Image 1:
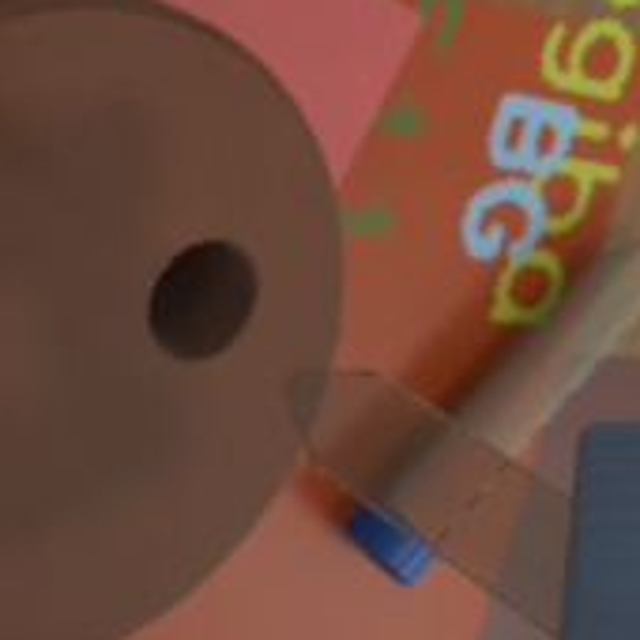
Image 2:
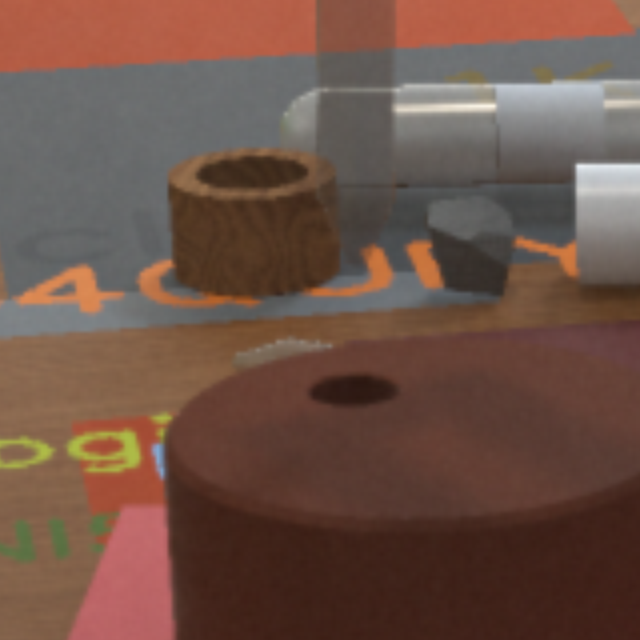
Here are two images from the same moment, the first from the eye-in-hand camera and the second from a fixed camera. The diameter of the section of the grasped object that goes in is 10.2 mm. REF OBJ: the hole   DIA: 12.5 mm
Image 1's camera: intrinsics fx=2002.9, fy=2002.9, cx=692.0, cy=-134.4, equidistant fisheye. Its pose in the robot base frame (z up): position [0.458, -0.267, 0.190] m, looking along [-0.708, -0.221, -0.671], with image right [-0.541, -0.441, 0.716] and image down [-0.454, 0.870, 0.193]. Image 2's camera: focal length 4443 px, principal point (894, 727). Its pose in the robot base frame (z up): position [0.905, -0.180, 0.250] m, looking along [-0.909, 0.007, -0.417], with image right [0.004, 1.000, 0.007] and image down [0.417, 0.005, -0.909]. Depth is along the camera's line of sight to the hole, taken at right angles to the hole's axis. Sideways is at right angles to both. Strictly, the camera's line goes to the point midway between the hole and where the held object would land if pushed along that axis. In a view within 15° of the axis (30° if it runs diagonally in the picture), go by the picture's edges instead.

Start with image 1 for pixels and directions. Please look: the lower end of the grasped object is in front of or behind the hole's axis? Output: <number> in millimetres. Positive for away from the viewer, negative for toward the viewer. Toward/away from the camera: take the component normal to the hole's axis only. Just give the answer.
-1.8
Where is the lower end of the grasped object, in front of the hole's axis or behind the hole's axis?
in front
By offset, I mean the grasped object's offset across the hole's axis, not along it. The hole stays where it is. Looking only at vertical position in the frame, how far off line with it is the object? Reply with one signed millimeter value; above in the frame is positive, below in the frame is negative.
-1.7 mm
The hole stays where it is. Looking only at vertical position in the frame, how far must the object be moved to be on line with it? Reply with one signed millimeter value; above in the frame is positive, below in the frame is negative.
+1.7 mm
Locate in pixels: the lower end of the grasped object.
(294, 381)
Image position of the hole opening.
(204, 301)
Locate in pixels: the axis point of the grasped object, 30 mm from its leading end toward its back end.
(509, 531)
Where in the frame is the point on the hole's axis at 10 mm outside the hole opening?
(261, 338)
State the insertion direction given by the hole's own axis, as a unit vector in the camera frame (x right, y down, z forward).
[-0.72, -0.19, 0.67]
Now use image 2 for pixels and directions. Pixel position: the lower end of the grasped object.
(357, 263)
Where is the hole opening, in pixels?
(354, 389)
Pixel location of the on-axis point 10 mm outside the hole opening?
(351, 320)
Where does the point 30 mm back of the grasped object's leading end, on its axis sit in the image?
(355, 46)
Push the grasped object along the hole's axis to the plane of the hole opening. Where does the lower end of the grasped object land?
(363, 394)
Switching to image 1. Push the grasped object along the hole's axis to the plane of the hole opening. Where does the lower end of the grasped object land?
(183, 307)
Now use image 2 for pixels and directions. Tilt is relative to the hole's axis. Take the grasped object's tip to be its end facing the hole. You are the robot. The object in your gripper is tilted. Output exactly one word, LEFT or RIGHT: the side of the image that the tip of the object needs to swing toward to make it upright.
RIGHT
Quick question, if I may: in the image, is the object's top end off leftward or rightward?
It is off 2.0° rightward.
